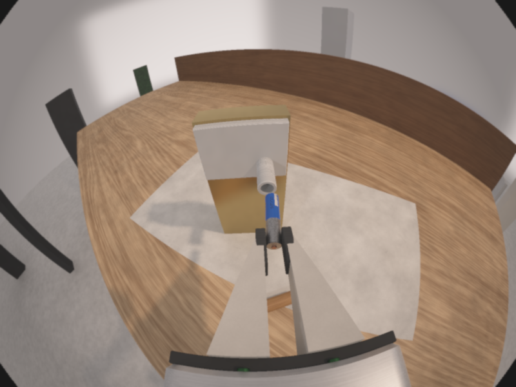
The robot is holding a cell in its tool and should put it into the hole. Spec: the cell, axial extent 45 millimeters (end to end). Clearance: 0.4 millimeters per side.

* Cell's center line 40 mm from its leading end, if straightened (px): [276, 241]
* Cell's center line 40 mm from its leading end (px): [273, 241]
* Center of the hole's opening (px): [267, 188]
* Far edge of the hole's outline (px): [267, 193]
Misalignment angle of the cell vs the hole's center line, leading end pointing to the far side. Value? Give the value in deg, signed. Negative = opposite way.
+1
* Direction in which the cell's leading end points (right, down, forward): [0.02, -0.71, 0.71]
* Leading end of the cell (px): [271, 197]
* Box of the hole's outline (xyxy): [260, 183, 273, 193]
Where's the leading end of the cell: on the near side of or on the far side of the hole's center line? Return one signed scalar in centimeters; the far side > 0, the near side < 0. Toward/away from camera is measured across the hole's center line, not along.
0.00
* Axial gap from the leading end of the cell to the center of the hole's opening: 0.99 cm
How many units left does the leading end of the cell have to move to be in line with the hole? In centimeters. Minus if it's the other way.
+0.30
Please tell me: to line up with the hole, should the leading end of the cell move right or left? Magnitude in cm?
Left, 0.30 cm
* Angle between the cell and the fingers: 13°
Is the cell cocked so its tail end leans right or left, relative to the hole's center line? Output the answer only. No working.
Left
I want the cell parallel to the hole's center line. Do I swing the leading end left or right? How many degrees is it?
Left, 2°
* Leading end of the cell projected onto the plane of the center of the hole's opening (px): [270, 188]
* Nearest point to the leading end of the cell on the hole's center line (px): [268, 197]
